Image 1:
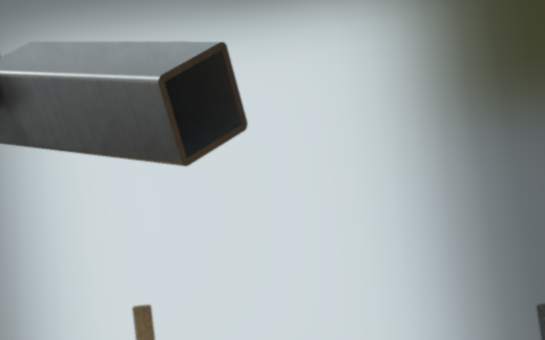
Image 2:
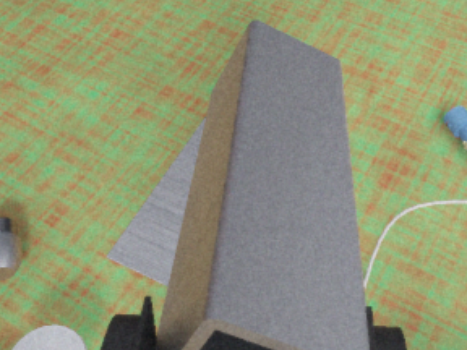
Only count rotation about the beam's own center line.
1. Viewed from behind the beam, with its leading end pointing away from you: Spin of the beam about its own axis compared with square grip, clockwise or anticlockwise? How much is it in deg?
Clockwise, 26 degrees
